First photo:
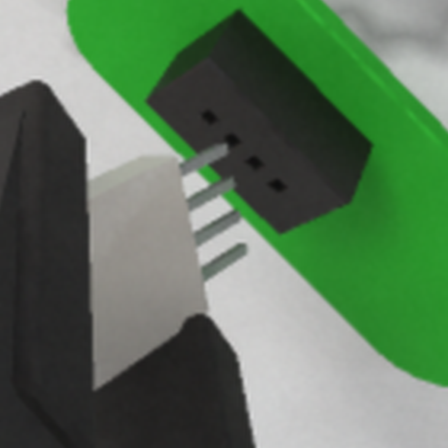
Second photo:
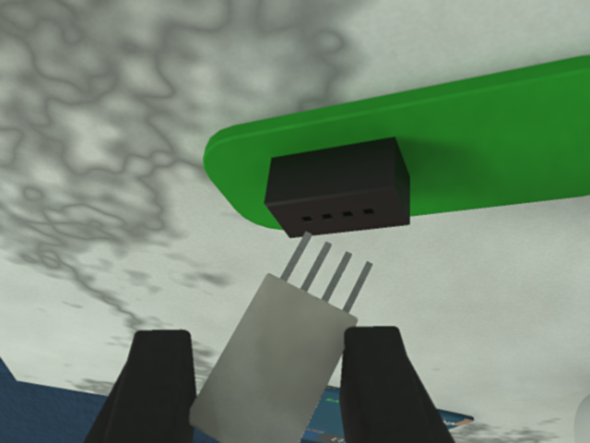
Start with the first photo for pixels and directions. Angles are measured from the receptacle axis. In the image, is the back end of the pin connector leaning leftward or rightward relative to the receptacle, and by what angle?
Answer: Leftward, 21.3°

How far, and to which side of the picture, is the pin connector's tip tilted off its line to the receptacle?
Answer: 21.3° to the right

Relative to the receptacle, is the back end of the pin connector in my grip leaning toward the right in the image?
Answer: No

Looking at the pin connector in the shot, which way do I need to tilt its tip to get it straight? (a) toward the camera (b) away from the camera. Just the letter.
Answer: a

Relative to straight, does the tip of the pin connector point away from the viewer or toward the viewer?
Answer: away

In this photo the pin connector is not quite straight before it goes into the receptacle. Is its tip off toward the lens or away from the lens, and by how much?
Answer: Away from the lens, 10.1°

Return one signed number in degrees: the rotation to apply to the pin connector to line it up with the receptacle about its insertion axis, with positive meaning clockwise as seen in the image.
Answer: -23.5

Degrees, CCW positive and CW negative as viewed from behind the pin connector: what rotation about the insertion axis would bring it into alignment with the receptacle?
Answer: 23.5°

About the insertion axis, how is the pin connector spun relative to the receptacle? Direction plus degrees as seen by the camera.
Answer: CW 23.5°

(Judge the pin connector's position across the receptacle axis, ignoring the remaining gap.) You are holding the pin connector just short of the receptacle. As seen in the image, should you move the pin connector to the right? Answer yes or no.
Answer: No

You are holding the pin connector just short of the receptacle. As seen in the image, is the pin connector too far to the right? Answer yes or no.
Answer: Yes

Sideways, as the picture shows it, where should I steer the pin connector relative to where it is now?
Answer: Further left
